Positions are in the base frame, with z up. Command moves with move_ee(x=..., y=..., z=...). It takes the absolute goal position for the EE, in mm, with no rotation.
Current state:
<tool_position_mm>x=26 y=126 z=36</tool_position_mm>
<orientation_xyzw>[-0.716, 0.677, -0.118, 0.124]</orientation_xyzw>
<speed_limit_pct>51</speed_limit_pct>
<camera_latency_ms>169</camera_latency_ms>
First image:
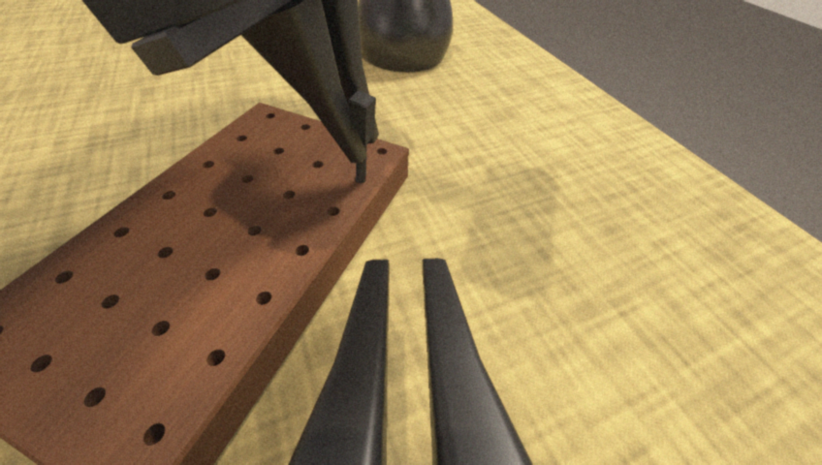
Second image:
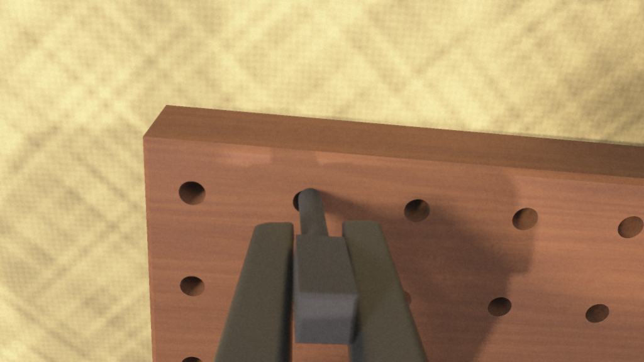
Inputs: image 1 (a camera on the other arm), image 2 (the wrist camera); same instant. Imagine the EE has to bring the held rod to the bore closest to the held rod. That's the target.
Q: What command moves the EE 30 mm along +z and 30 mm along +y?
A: move_ee(x=26, y=156, z=66)
